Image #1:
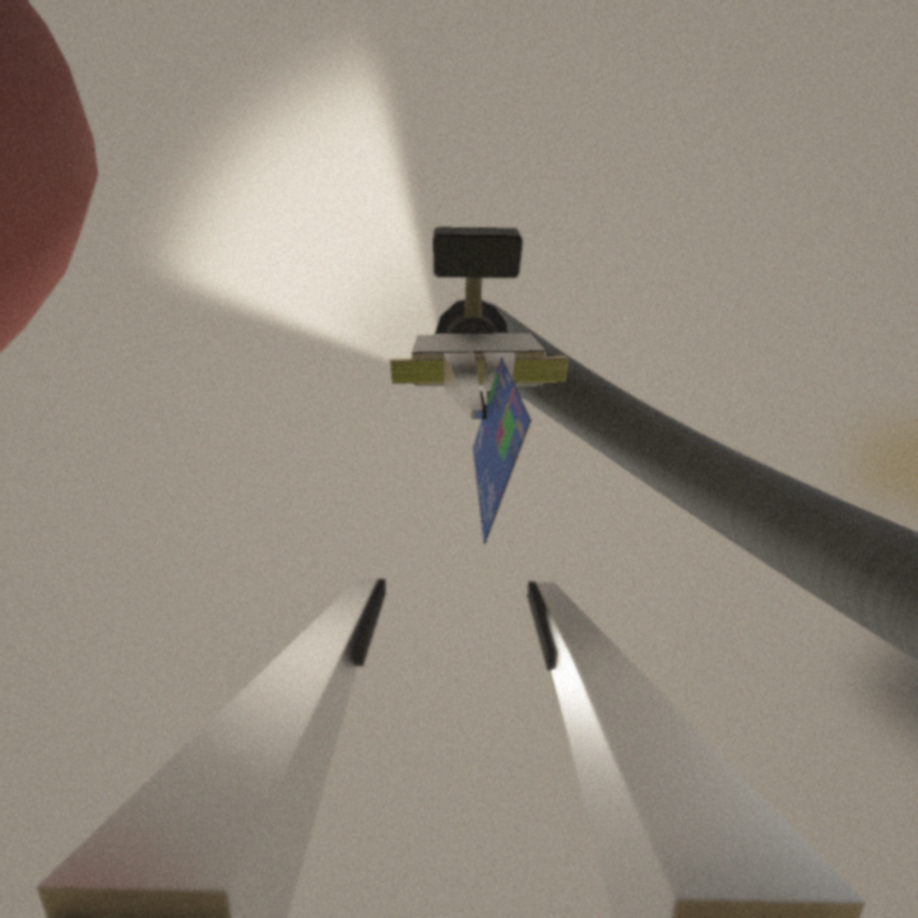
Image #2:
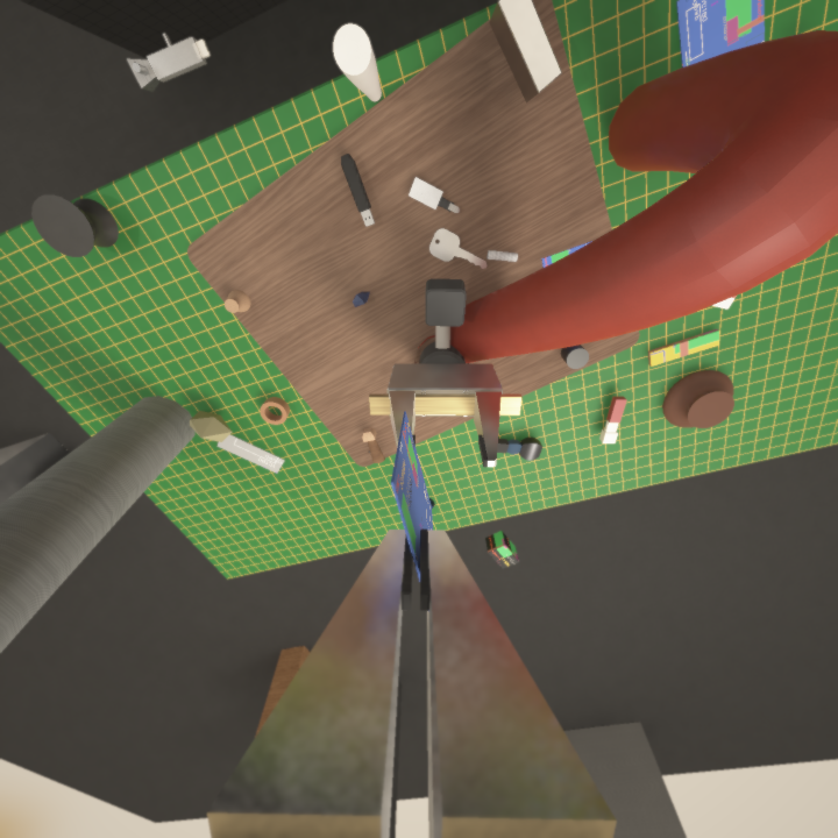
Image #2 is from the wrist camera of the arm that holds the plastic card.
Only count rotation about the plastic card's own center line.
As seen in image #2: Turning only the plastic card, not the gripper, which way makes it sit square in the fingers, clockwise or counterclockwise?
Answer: clockwise
